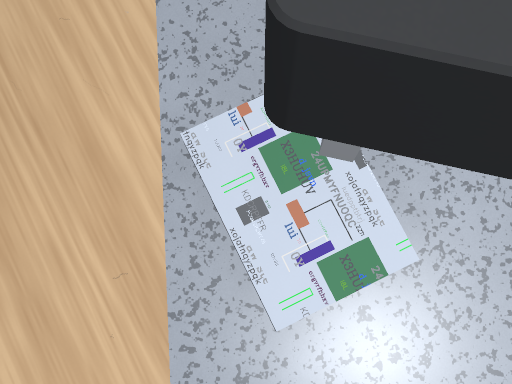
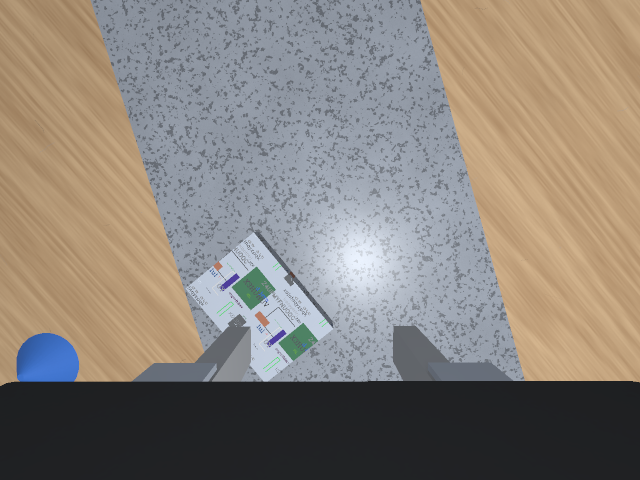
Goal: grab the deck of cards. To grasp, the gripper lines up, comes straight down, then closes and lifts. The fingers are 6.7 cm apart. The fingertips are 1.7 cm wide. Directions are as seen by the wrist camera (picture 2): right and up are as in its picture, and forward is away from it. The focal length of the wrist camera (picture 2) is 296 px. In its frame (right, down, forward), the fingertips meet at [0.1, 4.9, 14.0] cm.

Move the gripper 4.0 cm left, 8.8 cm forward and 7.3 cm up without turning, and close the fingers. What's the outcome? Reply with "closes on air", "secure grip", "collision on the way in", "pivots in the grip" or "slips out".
closes on air

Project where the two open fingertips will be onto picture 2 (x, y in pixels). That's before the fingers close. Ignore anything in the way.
[225, 209] and [312, 209]
